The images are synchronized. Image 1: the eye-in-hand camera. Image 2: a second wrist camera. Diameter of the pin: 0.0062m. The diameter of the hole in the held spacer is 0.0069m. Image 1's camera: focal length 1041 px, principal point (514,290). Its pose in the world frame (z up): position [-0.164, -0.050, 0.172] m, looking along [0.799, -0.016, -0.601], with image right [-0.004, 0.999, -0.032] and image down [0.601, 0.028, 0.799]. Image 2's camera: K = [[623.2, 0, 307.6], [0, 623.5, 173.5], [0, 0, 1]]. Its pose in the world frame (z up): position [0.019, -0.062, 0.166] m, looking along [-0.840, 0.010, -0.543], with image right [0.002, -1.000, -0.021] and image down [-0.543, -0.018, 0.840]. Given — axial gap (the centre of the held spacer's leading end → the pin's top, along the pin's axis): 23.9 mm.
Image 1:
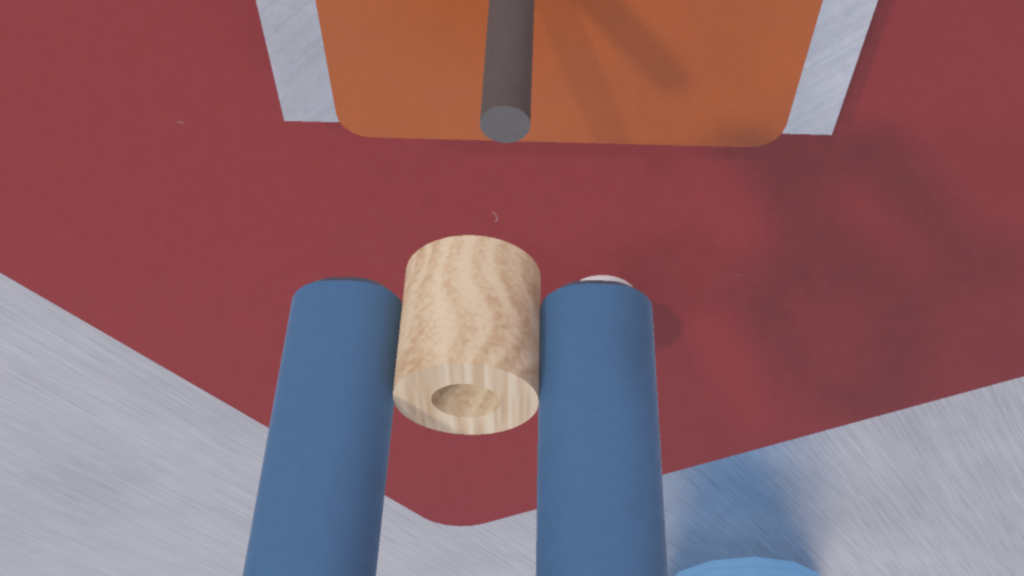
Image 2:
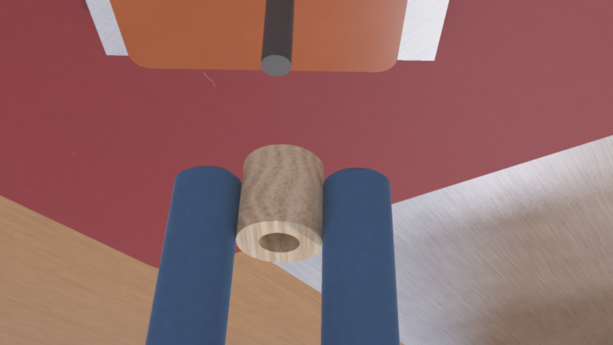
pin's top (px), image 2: (276,65)
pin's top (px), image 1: (505,124)
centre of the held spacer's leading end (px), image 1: (473,274)
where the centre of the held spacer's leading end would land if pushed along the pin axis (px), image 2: (288,68)

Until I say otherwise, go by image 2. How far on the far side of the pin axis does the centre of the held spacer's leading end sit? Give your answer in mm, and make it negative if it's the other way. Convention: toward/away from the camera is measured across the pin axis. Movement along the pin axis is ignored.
0.6

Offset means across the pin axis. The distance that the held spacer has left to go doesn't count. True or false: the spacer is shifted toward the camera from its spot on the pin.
False

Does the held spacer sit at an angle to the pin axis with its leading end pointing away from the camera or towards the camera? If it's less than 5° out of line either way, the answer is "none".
none
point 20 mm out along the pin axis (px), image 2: (270,147)

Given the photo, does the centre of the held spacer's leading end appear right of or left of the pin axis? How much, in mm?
right, 2.5 mm
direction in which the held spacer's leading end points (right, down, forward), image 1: [0.03, -0.82, 0.57]
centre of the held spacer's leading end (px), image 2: (283,167)
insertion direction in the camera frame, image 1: [0.03, -0.80, 0.60]
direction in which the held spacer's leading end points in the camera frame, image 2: [0.03, -0.82, 0.57]
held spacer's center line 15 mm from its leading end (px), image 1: (466,396)
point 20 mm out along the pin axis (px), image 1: (498,251)
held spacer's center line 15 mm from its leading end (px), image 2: (279,240)

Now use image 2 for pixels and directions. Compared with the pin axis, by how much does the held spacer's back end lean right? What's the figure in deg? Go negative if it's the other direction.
-0.5
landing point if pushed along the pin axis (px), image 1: (484,119)
